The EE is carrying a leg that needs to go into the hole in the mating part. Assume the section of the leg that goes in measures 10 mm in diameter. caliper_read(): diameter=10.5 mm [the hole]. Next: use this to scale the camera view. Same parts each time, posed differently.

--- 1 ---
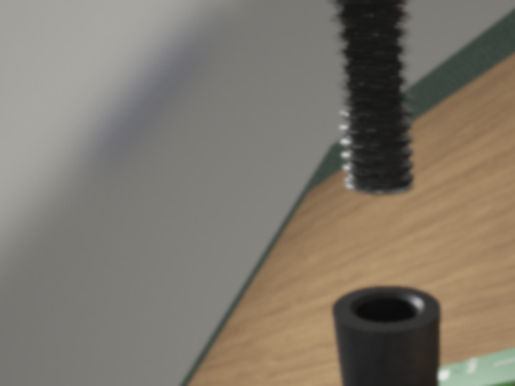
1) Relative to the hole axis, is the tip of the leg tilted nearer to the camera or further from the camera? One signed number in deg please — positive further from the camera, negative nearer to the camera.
0
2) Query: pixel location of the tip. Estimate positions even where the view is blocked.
x=380, y=188
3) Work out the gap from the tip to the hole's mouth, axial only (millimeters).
18

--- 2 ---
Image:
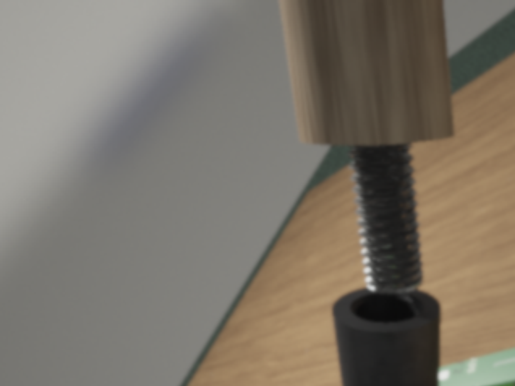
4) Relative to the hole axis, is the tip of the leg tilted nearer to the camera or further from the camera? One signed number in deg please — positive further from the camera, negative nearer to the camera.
-2
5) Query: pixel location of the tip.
x=395, y=284
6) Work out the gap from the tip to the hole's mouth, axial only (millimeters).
2

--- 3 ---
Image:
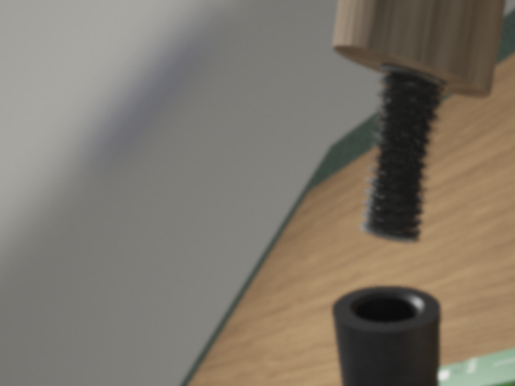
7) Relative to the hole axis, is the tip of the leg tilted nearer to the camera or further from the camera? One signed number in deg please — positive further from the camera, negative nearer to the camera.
-7
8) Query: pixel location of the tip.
x=390, y=235
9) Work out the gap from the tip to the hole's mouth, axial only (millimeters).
10

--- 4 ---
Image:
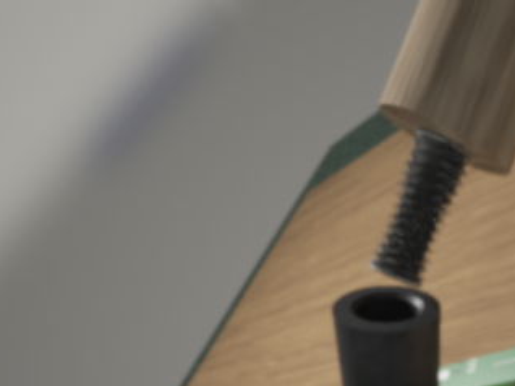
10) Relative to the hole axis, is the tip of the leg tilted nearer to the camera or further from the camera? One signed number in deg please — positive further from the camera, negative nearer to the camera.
-15
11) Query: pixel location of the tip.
x=395, y=276
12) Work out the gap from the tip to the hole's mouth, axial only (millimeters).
4

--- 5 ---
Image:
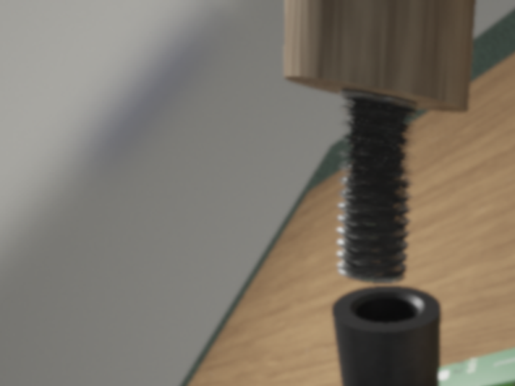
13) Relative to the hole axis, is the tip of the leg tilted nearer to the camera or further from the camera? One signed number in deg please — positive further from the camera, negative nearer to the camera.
-7
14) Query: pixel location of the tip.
x=372, y=274
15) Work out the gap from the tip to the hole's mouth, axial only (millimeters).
8

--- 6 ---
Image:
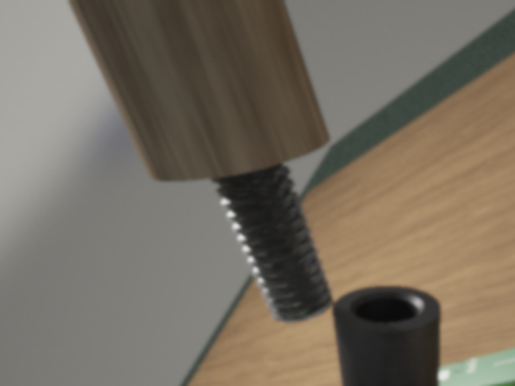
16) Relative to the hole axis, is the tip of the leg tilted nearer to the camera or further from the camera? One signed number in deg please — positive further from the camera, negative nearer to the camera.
2
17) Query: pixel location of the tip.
x=303, y=307
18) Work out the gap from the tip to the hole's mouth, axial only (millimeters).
1

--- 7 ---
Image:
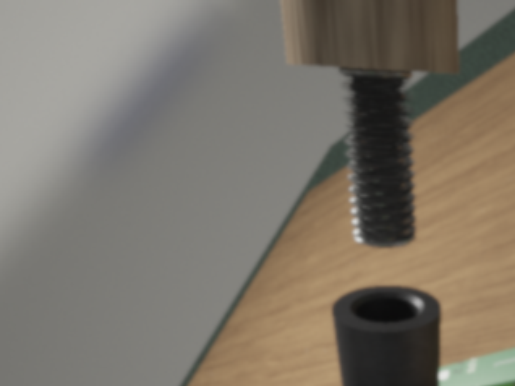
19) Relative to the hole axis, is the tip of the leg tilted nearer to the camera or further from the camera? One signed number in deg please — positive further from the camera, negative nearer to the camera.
-1
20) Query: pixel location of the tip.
x=385, y=238
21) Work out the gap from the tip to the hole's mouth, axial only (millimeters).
10

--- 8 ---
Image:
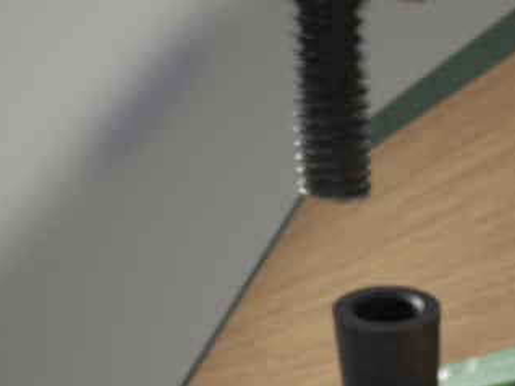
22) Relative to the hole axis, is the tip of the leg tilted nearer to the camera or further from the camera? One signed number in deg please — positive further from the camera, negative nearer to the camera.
2
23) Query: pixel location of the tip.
x=336, y=193
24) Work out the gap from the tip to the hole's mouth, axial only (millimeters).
18
